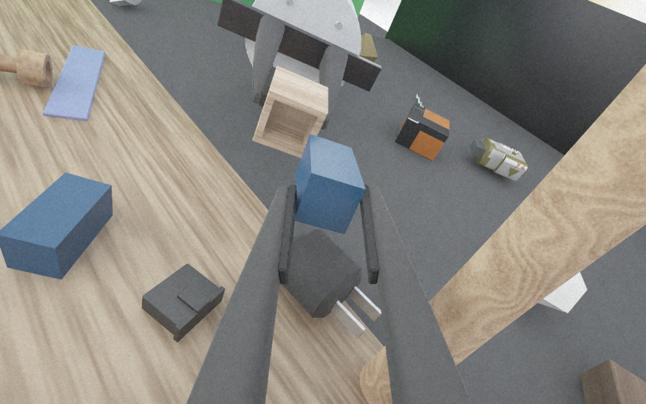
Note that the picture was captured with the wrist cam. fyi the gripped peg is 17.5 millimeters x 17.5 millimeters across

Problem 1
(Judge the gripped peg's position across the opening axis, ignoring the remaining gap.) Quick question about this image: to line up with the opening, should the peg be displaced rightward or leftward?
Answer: It should be displaced leftward.

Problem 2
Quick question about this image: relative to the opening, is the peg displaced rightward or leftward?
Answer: It's displaced rightward.

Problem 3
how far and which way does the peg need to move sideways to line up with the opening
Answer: 15.2 mm left

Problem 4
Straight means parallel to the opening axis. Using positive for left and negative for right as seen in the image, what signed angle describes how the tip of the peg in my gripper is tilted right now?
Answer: 2°

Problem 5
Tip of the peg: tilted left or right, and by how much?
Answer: Left by 2°

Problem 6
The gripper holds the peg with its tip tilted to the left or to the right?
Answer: The tip is tilted to the left.

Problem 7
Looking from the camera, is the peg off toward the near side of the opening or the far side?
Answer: Far side

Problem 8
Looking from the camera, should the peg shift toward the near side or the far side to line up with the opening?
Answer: Near side

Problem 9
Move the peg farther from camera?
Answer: No

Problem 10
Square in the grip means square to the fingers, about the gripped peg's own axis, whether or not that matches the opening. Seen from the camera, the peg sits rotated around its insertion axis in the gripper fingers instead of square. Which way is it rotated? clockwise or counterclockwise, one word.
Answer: clockwise

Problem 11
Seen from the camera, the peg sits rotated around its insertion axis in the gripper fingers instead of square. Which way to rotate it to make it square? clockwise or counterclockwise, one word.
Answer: counterclockwise

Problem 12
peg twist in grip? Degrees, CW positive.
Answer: +20°

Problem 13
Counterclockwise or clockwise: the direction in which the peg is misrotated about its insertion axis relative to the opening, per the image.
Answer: counterclockwise

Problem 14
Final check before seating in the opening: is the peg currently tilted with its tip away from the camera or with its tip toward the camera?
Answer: It is tilted with its tip 11° away from the camera.

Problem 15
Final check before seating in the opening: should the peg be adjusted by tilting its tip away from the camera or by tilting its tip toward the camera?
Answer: It should be adjusted by tilting its tip 11° toward the camera.

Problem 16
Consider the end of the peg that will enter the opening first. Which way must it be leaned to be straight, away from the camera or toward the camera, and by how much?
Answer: Toward the camera, 11°
